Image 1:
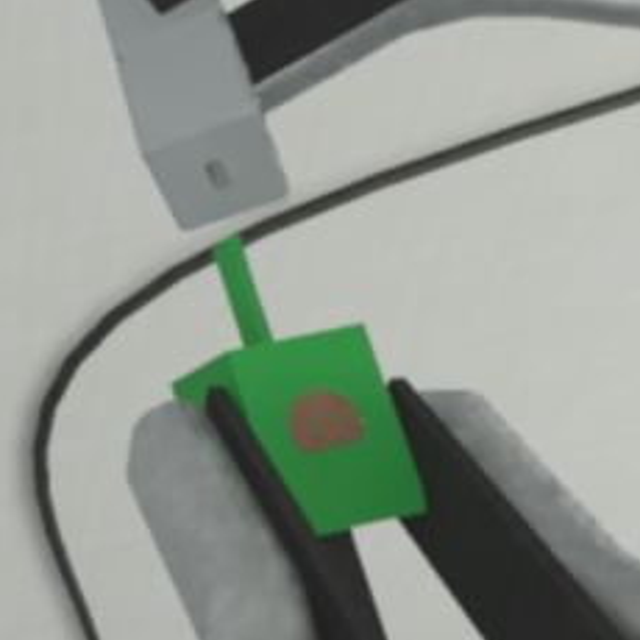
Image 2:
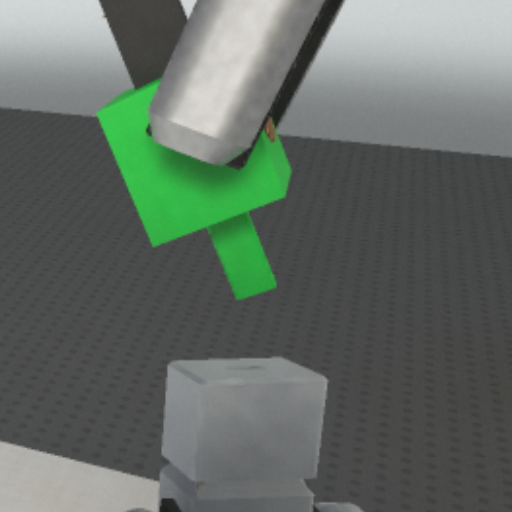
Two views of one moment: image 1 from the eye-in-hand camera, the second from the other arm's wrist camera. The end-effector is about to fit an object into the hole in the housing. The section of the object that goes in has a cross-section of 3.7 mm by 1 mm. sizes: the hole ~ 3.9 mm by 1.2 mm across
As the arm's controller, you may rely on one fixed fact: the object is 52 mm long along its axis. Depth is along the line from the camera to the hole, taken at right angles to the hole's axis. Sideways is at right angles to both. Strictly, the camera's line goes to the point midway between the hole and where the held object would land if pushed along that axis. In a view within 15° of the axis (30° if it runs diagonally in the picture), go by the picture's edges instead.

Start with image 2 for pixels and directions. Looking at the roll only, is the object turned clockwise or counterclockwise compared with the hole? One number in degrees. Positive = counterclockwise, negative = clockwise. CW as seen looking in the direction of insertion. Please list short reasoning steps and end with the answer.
Across its tip, its midline runs from [236, 299] to [277, 286]
Matched to the hole, that would run from [238, 301] to [274, 283]
So it's rolled about 30° clockwise
Answer: -30

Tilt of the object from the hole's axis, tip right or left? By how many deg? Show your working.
Tip at [256, 292]
20 mm back along its center line: [176, 92]
If it were straight, that would be at [278, 64]
The difference has a component of 99.1 px left
At about 12.31 px/mm, that's 99.1 / 12.31 = 8.1 mm
Its tail end leans asin(8.1 / 20) = 24° that way, so its tip points right
Answer: 24° right

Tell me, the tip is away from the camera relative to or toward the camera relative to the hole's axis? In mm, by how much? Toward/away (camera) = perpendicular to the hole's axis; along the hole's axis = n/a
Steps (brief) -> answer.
Image 2: tip at [256, 292], hole at [244, 368]
Image 1: tip at [225, 242], hole at [218, 175]
Let g be the gap along the axis, d the offset away from image 2's camera, and s the offset to the right in image 2
s ≈ 0.4 mm
In image 2 it looks 7.1 mm out along the axis: 0.98 g + 0.21 d = 7.1
In image 1 it looks -0.9 mm across the axis (right is positive): -0.94 d + 0.35 s = -0.9
Solving: g = 7.0 mm, d = 1.1 mm
Answer: 1.1 mm away
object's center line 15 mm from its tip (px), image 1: [289, 439]
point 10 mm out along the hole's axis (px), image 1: [250, 276]
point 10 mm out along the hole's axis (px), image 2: [254, 261]
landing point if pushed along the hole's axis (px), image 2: [249, 365]
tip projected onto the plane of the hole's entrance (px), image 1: [203, 173]
